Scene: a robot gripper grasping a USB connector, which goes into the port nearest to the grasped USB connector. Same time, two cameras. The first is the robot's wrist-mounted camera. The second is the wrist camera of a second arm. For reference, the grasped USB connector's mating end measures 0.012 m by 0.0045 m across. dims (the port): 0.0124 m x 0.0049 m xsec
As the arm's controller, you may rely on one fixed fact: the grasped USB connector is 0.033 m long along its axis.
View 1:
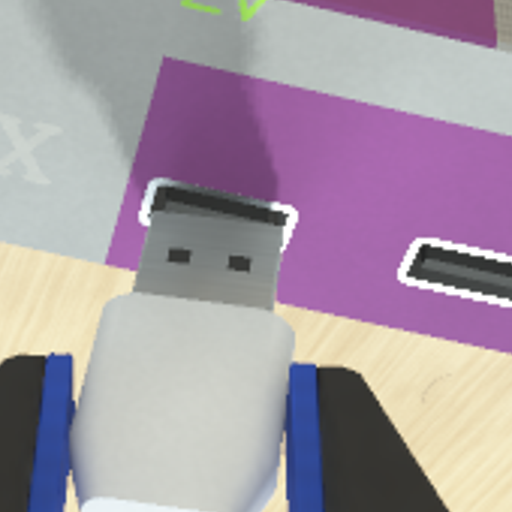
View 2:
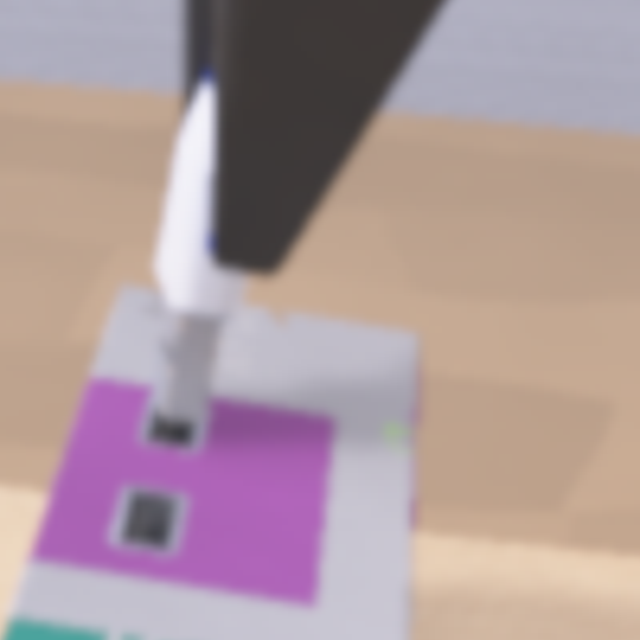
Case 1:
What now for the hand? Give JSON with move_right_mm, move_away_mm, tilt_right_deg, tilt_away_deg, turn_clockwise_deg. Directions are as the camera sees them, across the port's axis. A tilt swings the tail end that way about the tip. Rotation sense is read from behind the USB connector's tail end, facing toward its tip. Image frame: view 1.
{"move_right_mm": -0.1, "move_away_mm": -0.1, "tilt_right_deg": 4, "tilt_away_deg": 3, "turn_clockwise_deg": 11}
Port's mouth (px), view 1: (217, 216)
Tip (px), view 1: (216, 234)
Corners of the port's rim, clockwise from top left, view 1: (157, 183), (290, 212), (276, 248), (146, 219)
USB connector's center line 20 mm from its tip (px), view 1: (184, 400)
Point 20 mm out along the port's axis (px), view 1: (201, 386)
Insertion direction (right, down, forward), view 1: [0.11, -0.70, 0.71]
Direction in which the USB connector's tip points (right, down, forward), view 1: [0.17, -0.66, 0.74]
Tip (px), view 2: (176, 402)
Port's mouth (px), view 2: (174, 421)
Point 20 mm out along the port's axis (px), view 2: (201, 243)
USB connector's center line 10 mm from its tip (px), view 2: (193, 312)
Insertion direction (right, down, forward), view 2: [-0.15, 0.92, 0.36]
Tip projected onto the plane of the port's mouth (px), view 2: (173, 421)
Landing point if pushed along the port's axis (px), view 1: (218, 217)
